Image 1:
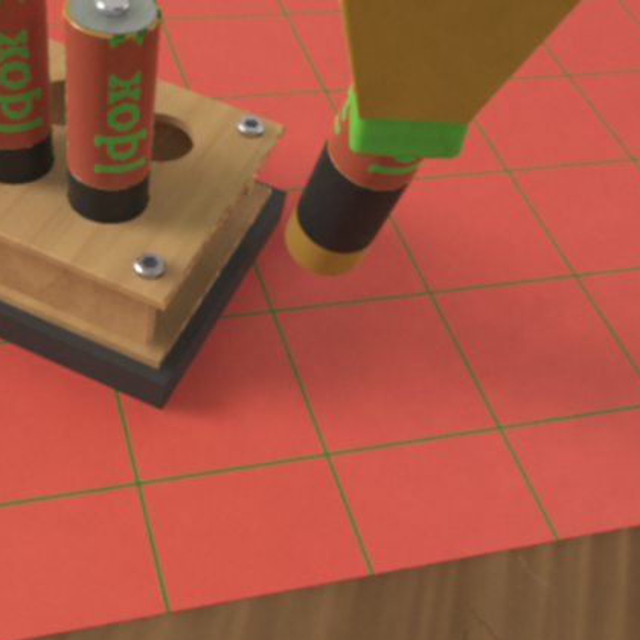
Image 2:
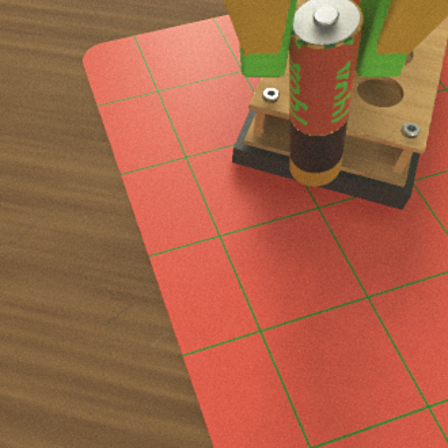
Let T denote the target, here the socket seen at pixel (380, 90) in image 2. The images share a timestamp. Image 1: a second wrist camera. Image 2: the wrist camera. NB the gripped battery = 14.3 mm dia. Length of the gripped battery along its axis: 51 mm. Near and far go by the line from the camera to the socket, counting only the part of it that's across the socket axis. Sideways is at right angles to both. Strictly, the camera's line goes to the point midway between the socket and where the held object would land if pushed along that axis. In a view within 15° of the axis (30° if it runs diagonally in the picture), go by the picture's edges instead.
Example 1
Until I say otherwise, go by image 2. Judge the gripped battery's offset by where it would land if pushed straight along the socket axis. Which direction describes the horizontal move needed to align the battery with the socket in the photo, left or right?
Right
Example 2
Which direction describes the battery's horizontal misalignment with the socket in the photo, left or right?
Left
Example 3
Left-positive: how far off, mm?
10.3 mm
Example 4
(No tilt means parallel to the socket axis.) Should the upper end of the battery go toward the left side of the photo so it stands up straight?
No
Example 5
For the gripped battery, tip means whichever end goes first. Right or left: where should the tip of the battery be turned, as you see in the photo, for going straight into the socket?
left
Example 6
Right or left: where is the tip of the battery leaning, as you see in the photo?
right
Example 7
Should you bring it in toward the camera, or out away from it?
Out away from it
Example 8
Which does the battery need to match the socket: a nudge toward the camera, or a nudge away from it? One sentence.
It needs a nudge away from the camera.
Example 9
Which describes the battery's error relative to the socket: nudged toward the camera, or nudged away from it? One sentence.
It's nudged toward the camera.
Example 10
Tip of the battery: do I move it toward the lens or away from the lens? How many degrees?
Toward the lens, 9°
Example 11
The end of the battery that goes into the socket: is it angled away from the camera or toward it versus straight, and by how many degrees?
Away from the camera, 9°
